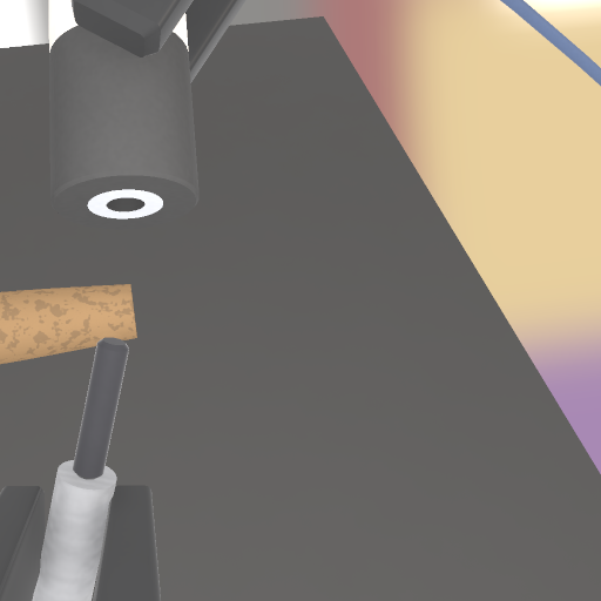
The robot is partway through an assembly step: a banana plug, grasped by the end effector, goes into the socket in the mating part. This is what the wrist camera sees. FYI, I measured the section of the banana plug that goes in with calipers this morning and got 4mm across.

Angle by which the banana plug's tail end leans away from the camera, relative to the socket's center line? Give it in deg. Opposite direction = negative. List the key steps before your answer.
If it were straight, the banana plug would be seen about 78° from end-on
It's seen about 108° from end-on
Its tail end leans 108 - 78 = 30° farther from the camera, so its tip points closer to the camera
So: 30
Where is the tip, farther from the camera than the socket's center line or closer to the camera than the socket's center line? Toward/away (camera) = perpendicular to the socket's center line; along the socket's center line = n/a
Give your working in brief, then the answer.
Tip at [114, 341], socket at [125, 204]
Gap along the axis ≈ 13.6 mm
Pushed straight in, it lands at [110, 237]
Its miss has a component of 31.9 px farther from the camera
Scale that way ≈ 2.94 px/mm
Offset = 31.9 / 2.94 = 10.9 mm
So: farther
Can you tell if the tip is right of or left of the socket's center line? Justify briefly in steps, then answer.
Tip at [114, 341], socket at [125, 204]
Gap along the axis ≈ 13.6 mm
Pushed straight in, it lands at [110, 237]
Its miss has a component of 16.3 px left
Scale that way ≈ 8.27 px/mm
Offset = 16.3 / 8.27 = 2.0 mm
So: left
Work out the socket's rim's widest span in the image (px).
39 px
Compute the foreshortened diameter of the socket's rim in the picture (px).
15 px
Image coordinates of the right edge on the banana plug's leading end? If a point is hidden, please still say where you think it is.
[125, 343]
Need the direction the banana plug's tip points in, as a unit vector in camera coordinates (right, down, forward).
[0.21, -0.96, -0.19]
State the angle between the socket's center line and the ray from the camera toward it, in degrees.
68°
